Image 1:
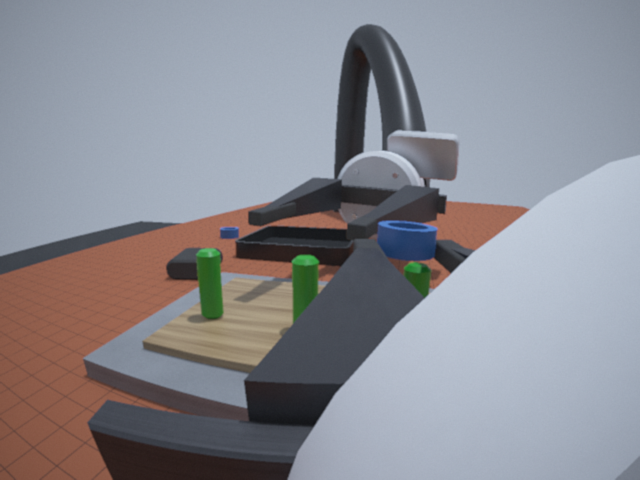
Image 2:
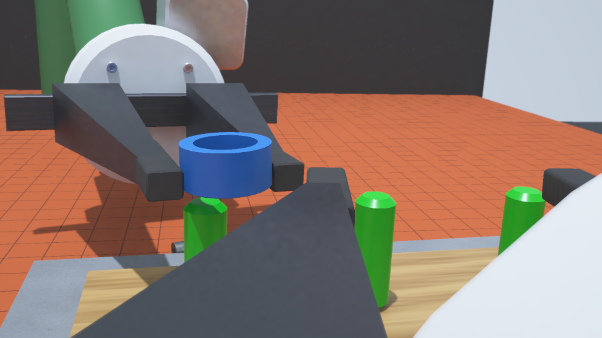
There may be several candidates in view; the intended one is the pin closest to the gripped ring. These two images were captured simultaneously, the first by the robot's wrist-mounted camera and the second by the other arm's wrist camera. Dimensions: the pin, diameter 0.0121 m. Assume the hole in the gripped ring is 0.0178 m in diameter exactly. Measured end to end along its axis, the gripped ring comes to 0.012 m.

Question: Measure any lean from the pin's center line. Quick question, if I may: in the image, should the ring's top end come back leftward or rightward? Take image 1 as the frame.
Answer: It should come back 2° leftward.

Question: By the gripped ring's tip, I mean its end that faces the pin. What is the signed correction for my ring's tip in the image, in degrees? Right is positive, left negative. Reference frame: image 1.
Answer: 2°

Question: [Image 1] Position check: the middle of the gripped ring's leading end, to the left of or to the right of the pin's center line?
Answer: Left

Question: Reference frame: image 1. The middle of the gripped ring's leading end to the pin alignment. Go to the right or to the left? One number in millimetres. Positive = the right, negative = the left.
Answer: 6.0

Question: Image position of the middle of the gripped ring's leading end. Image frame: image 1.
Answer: (405, 253)

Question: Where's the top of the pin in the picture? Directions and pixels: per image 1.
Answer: (418, 264)

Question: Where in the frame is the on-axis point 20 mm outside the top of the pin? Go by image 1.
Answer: (421, 219)

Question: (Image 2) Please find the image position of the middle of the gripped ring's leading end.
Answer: (226, 184)

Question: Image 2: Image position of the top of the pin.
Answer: (205, 201)

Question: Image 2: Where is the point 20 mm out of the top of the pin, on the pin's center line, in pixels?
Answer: (204, 131)

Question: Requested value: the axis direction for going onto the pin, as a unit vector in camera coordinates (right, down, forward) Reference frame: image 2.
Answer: [-0.04, 0.97, 0.26]

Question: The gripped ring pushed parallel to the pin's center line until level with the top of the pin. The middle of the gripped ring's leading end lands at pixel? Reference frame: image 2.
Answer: (226, 200)

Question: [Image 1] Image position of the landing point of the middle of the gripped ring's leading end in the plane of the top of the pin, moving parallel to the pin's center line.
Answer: (404, 264)

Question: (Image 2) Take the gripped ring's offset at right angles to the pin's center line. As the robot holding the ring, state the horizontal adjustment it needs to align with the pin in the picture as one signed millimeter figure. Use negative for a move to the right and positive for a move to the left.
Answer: +6.0 mm

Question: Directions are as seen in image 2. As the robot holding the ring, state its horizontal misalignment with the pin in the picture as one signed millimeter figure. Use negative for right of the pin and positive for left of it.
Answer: -6.0 mm
